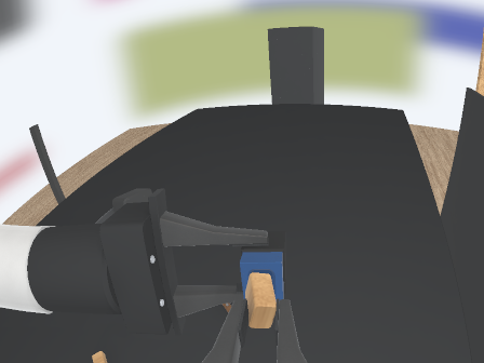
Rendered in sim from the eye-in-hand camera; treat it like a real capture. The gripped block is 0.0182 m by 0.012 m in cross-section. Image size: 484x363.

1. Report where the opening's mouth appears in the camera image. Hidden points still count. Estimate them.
(262, 285)

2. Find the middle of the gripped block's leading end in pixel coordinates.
(257, 284)

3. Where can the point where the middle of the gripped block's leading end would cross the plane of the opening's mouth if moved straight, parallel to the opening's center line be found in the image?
(260, 267)

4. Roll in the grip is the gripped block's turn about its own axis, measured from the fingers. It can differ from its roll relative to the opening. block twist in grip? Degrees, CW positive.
+17°

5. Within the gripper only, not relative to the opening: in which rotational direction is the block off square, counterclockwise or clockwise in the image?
Clockwise

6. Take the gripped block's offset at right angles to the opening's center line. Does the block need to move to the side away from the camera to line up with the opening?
Yes

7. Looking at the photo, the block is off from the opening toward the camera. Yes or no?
Yes

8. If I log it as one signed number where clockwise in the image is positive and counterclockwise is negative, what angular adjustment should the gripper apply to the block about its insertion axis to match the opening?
-16°

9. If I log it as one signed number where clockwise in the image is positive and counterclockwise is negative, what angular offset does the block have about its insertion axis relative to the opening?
16°

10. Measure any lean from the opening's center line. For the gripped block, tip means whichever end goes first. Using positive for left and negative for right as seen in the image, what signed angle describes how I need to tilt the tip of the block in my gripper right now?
-13°

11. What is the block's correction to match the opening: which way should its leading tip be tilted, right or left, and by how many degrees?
Right, 13 degrees

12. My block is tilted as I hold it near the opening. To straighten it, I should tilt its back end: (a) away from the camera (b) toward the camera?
b

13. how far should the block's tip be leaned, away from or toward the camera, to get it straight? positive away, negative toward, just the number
+9°

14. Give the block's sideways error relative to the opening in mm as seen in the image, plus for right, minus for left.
-3 mm
